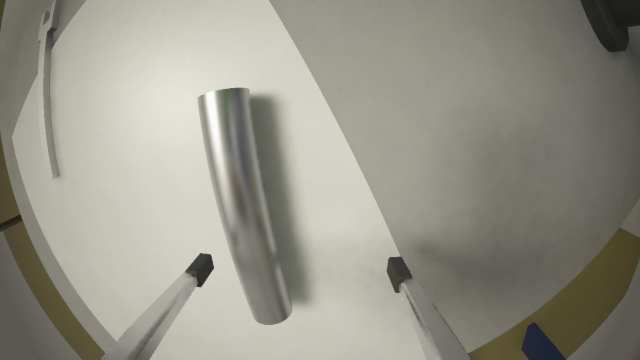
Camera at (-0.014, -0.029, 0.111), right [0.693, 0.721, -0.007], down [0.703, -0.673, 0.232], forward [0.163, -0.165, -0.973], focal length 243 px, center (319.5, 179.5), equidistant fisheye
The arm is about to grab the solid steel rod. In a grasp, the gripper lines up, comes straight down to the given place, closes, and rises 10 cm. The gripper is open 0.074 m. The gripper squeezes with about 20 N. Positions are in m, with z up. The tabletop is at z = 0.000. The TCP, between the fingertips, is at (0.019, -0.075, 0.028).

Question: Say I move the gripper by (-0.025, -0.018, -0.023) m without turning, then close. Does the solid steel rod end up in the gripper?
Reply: Yes
